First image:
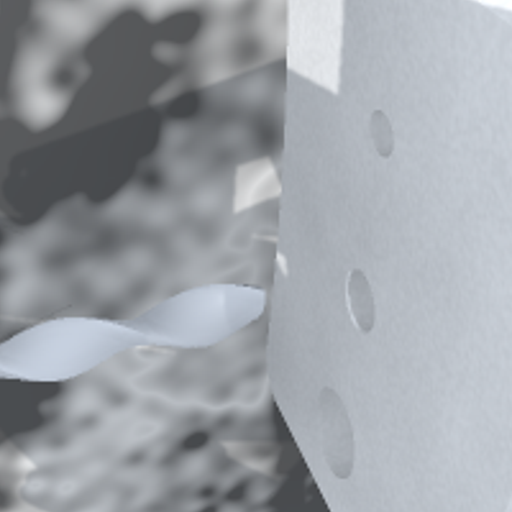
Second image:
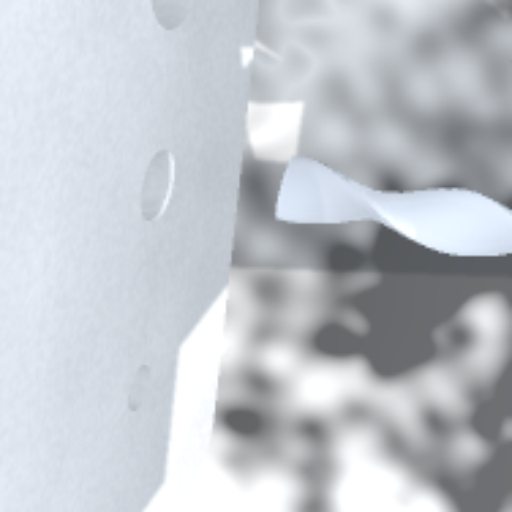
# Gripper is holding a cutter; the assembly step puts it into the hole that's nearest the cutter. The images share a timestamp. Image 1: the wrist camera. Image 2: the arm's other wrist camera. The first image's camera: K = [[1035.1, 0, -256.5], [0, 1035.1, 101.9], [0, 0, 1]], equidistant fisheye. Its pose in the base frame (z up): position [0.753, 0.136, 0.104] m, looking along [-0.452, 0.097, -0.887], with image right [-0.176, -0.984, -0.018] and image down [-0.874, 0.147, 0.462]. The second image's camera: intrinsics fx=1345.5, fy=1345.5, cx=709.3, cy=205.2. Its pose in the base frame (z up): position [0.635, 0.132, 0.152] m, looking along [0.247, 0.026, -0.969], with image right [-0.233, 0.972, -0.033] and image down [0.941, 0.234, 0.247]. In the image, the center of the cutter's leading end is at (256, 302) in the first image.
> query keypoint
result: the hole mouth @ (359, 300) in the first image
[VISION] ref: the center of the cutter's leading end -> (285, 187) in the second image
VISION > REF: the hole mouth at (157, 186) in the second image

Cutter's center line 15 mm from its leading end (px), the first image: (132, 333)
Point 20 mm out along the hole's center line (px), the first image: (195, 342)
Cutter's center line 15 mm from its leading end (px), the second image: (431, 216)
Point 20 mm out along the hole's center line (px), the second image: (360, 225)
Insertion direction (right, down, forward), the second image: [-0.98, -0.19, -0.02]
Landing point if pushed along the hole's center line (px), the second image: (179, 166)
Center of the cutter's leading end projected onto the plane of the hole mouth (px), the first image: (340, 281)
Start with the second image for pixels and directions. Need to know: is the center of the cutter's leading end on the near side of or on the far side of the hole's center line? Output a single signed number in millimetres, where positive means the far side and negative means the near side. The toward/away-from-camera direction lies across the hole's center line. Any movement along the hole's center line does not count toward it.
4.3
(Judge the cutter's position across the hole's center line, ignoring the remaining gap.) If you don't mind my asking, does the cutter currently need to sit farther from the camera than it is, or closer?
closer
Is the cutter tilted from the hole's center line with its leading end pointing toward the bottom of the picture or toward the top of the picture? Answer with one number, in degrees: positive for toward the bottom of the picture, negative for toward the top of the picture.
0
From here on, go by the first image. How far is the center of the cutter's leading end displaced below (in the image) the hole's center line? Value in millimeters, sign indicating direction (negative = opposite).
-2.7
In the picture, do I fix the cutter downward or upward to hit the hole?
Fix it downward in the picture.
